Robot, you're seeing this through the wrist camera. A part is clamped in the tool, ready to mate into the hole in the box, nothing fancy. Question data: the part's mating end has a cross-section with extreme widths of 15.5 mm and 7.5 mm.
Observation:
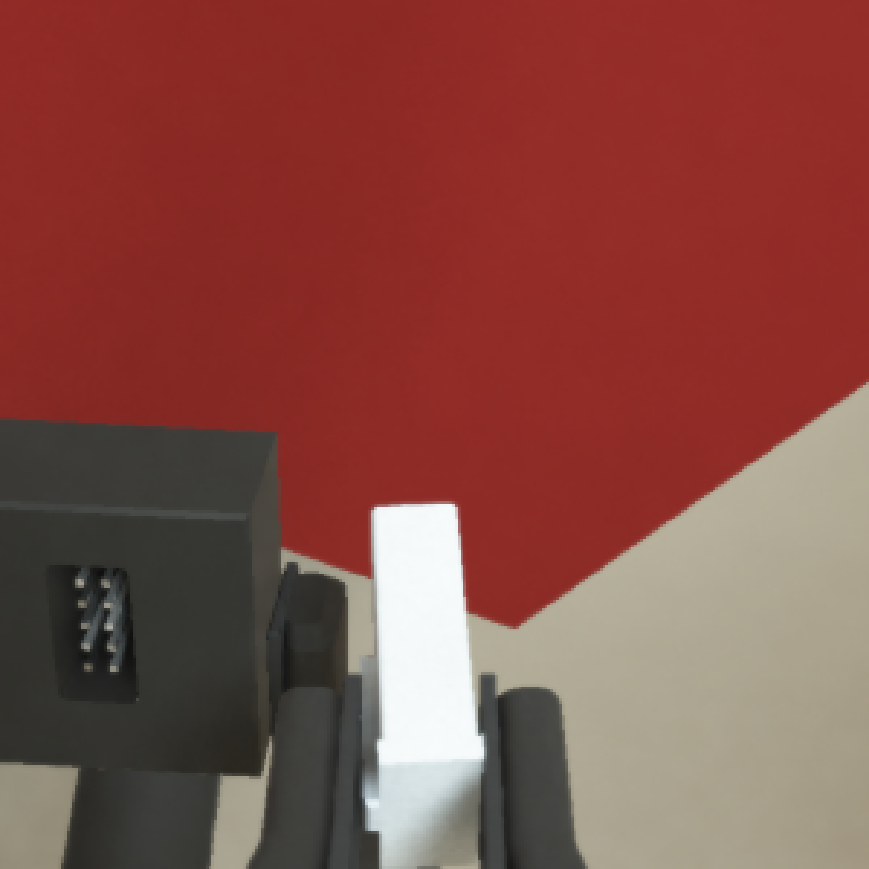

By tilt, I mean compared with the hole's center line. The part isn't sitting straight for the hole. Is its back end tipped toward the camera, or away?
Away
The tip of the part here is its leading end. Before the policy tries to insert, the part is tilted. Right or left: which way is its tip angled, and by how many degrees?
Left, 13 degrees
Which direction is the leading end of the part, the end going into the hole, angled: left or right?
left
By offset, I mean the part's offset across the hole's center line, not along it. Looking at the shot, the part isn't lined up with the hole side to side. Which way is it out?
Right
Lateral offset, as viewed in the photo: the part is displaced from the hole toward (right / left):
Right
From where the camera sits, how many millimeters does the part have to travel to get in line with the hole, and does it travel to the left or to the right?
26.3 mm, to the left
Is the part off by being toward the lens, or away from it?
Toward the lens, 21.0 mm.
